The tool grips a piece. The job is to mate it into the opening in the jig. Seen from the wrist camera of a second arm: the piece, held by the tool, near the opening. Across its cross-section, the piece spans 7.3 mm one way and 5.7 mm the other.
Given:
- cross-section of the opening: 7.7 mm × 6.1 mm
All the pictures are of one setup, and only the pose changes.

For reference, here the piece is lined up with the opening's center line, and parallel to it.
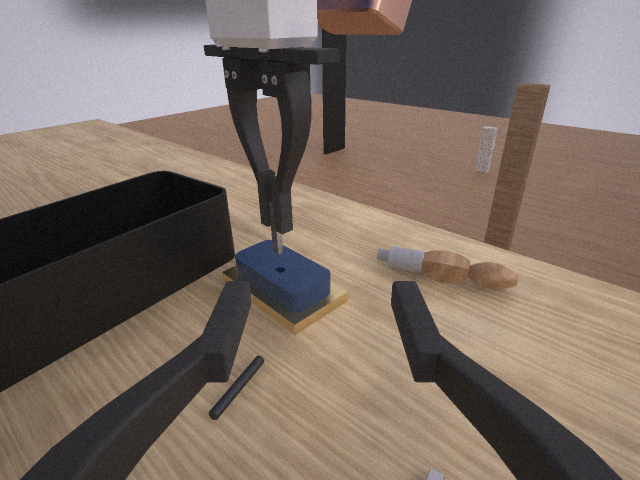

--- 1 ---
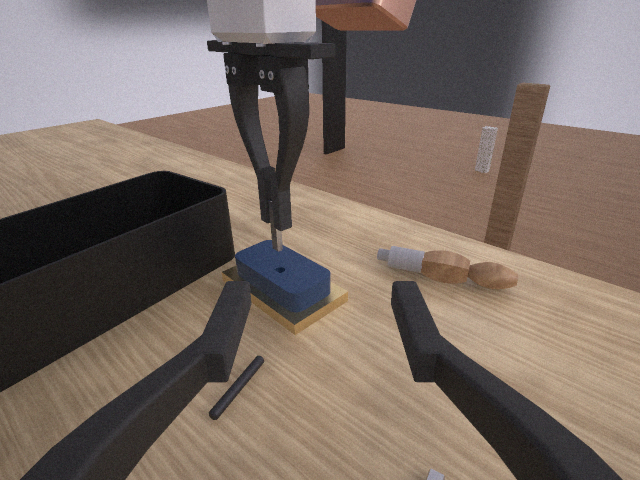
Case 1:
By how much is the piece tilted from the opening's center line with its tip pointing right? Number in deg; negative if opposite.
0
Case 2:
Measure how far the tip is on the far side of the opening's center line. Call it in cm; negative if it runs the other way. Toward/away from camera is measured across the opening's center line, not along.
0.0
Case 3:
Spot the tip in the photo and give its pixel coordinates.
(277, 249)
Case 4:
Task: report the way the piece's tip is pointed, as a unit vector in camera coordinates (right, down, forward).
[0.02, 0.87, 0.49]

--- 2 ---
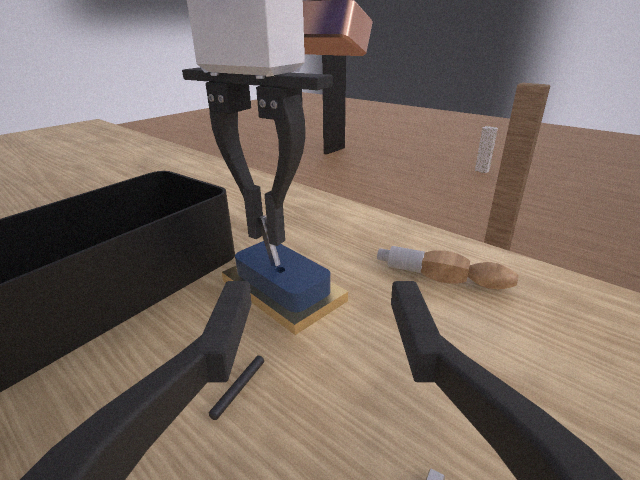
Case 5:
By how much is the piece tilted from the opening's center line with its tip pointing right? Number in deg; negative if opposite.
11
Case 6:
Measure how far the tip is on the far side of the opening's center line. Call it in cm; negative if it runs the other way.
0.3
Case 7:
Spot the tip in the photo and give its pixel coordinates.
(276, 265)
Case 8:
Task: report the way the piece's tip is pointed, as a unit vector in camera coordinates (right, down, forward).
[0.24, 0.93, 0.28]
